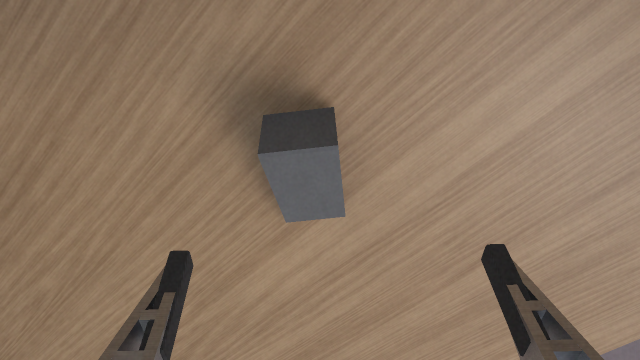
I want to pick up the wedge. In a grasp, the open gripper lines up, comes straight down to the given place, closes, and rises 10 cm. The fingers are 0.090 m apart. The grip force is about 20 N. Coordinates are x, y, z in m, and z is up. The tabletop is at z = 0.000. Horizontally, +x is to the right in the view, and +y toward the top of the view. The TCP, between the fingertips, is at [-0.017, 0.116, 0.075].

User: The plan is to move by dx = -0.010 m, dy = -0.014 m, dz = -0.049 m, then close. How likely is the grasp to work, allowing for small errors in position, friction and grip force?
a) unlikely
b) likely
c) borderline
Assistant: a
